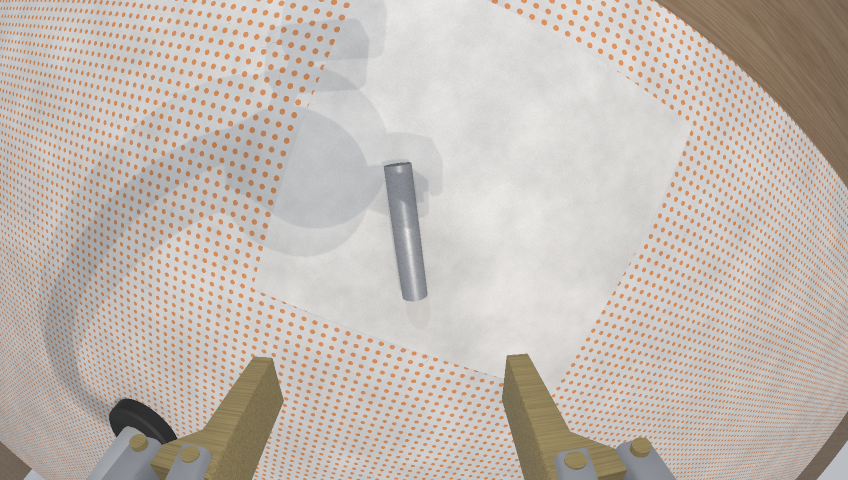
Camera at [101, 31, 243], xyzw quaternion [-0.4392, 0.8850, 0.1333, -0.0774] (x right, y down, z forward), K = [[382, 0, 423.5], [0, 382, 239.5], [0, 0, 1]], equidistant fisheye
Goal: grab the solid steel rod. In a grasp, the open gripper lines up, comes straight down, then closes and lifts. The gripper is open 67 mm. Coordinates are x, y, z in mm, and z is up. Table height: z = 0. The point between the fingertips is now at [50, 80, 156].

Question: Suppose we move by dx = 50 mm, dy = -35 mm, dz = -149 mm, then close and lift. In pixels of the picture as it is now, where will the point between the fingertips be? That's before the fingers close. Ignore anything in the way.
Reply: [398, 137]

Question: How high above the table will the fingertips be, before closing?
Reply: 7 mm

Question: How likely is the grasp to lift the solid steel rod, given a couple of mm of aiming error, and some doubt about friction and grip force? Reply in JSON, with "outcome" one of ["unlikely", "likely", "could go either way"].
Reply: {"outcome": "unlikely"}

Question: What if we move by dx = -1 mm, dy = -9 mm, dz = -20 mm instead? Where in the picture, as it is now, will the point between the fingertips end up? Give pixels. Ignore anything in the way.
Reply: [415, 334]

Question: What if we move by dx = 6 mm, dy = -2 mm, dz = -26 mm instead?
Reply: [386, 323]

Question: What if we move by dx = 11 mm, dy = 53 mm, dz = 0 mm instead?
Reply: [250, 425]

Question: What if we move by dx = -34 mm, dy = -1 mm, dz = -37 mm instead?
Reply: [448, 376]

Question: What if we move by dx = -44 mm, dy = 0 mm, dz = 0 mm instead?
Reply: [471, 457]

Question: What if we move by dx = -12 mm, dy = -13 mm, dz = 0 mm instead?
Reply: [449, 387]

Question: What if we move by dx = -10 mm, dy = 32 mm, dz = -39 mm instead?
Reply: [350, 373]

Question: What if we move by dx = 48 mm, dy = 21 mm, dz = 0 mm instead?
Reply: [222, 300]
